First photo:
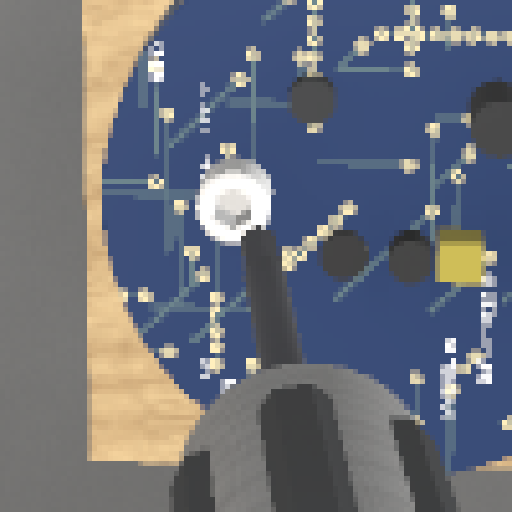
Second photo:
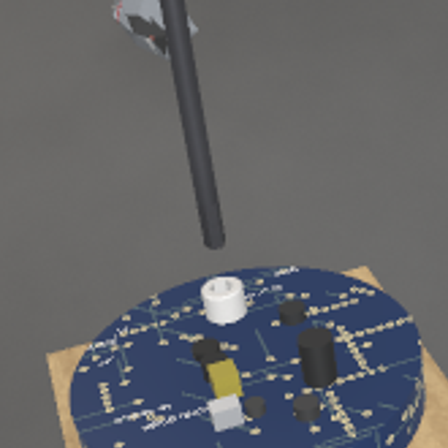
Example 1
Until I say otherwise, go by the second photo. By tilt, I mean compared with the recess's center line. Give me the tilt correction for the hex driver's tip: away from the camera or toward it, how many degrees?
Toward the camera, 7°
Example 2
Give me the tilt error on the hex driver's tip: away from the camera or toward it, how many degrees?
Away from the camera, 7°
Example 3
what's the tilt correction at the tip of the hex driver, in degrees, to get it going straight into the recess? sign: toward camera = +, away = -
+7°
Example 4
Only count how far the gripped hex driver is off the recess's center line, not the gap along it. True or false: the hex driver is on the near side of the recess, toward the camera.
True
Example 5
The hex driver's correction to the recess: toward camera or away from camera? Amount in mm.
Away from camera, 3.3 mm.
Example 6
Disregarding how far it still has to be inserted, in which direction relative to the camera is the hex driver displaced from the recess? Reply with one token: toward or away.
toward
